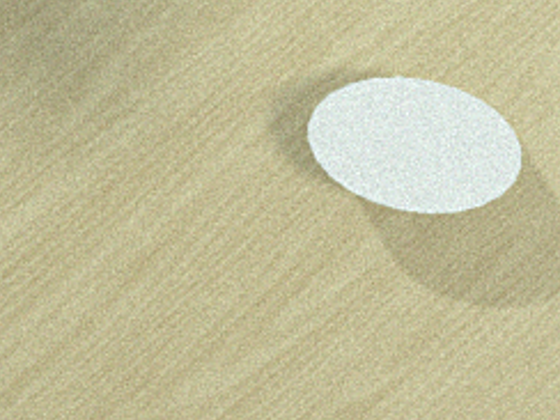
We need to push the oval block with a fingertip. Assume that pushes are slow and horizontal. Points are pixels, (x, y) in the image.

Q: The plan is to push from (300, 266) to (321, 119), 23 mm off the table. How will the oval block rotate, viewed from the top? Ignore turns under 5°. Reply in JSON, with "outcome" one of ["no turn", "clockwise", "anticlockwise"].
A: {"outcome": "clockwise"}
